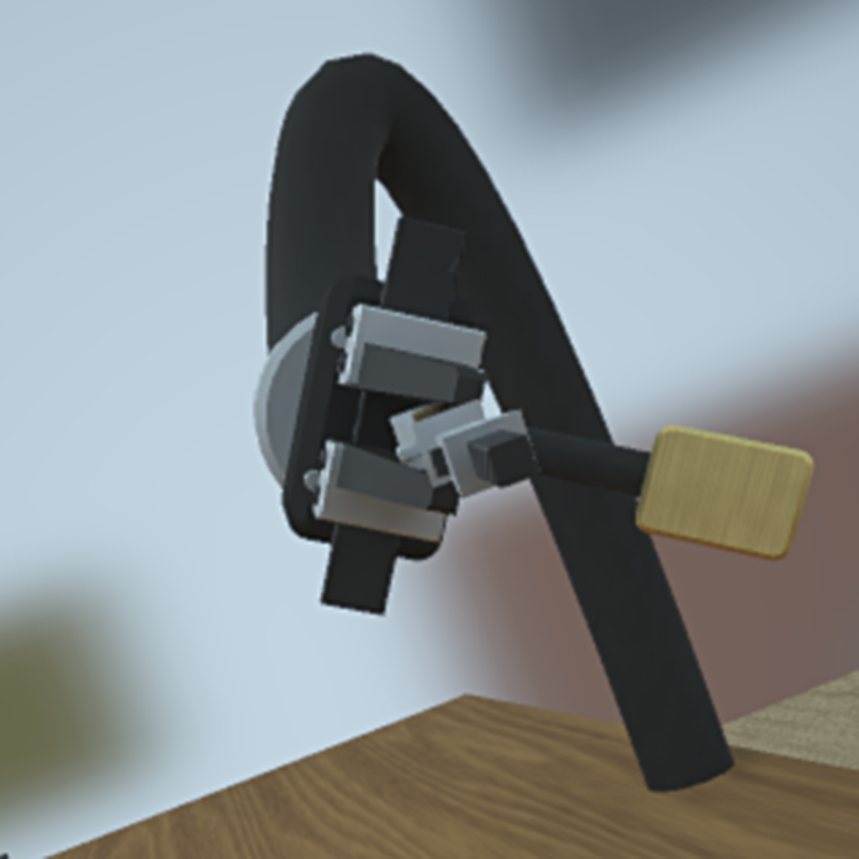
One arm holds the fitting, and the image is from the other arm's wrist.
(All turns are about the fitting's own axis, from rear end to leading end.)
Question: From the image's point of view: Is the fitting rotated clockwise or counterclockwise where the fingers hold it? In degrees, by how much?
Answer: Counterclockwise, 32°

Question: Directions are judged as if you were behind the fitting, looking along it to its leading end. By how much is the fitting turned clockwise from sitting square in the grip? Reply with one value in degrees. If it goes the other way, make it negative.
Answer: 32

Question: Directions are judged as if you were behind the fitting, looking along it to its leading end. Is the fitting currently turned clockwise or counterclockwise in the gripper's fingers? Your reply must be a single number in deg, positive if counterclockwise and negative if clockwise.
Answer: -32
